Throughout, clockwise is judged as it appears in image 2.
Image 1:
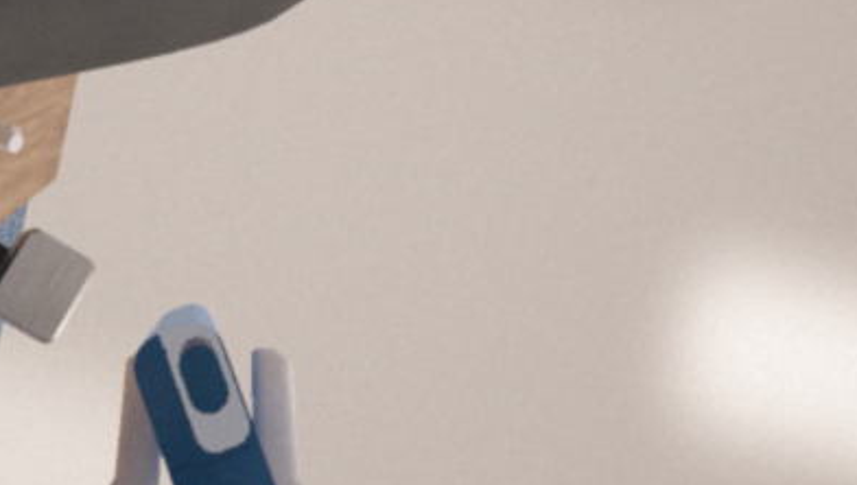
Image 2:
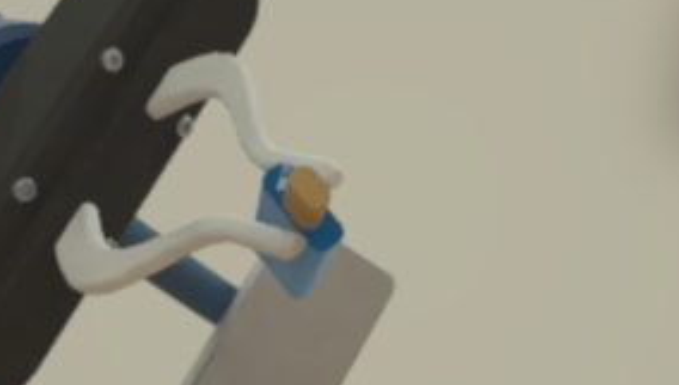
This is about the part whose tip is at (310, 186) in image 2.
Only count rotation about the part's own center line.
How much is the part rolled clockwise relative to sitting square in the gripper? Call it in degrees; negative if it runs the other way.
22
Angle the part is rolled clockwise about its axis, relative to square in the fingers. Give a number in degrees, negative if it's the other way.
22
